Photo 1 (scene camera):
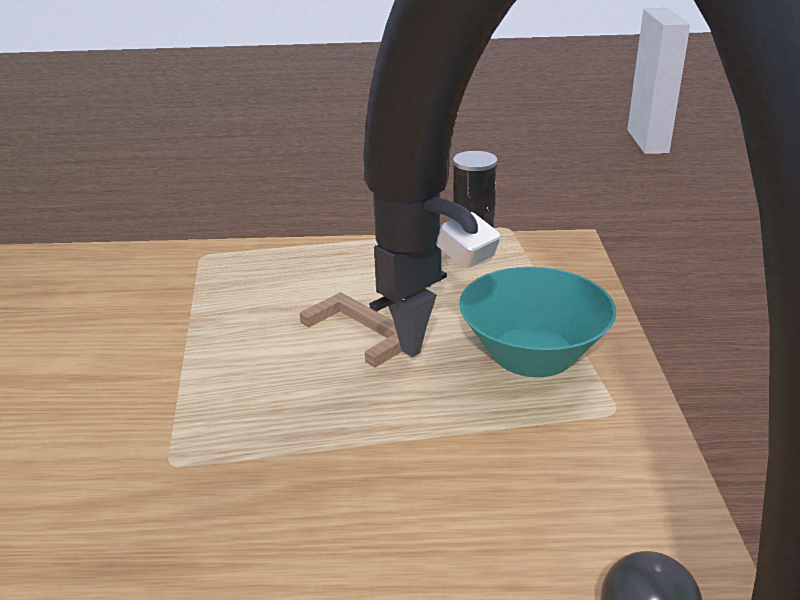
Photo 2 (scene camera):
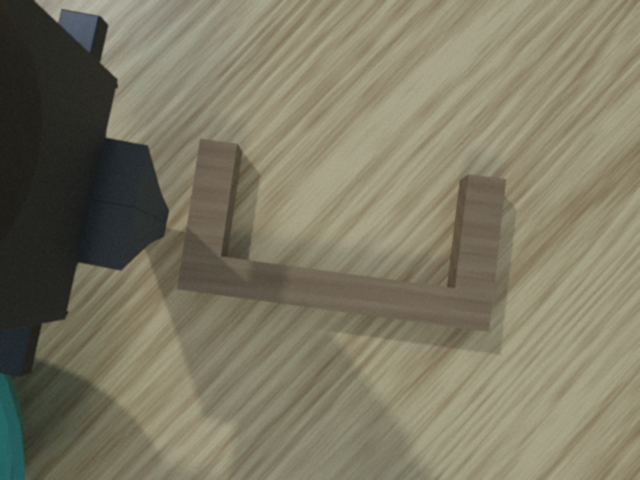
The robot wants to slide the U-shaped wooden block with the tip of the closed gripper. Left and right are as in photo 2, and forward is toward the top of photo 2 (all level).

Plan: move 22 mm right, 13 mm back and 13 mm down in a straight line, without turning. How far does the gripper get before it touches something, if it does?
About 10 mm
